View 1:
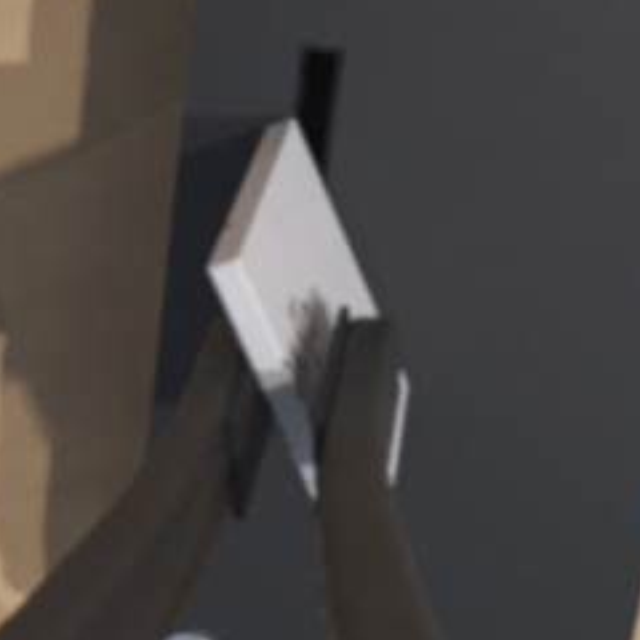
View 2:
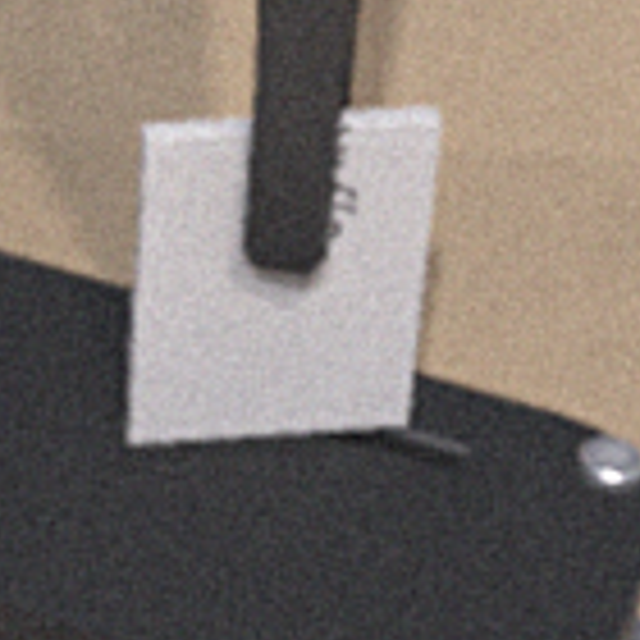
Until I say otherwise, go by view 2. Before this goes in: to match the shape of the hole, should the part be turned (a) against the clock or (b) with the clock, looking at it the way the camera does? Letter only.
b
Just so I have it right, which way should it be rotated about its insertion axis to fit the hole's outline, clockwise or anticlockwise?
Clockwise
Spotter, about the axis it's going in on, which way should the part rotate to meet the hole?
Clockwise
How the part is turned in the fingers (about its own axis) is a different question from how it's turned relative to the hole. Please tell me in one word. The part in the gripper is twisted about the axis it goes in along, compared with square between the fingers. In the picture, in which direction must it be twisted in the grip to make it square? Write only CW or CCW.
CW
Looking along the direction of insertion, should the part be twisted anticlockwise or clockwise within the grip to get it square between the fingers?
clockwise
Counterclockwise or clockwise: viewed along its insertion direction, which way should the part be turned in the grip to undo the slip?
It should be turned clockwise in the grip.
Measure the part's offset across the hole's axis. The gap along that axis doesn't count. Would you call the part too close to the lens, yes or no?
Yes
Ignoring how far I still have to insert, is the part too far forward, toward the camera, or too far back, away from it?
It's too far forward.
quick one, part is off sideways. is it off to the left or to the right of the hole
to the left
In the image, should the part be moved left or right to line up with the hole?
Right
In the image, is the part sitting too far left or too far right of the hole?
Left
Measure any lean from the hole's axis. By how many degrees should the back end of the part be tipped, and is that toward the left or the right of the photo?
2°, toward the right.
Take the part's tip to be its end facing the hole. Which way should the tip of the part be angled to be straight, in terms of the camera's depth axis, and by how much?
Away from the camera, 2°
